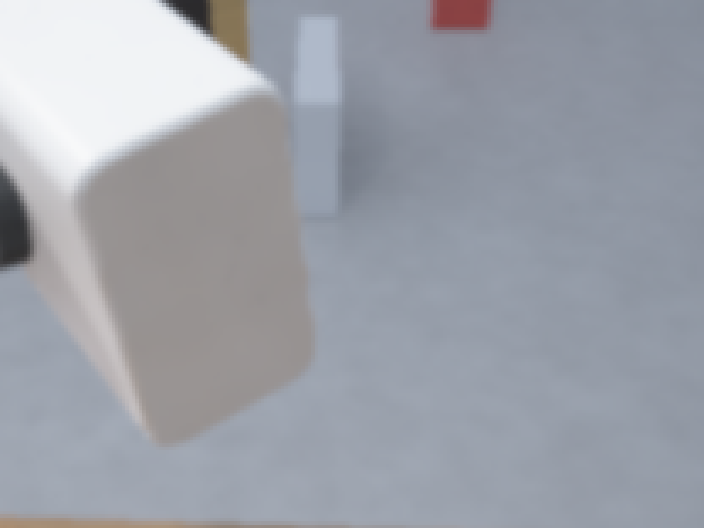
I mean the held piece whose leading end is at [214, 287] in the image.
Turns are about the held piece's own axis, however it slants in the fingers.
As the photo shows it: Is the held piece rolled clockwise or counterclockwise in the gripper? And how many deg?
12° counterclockwise
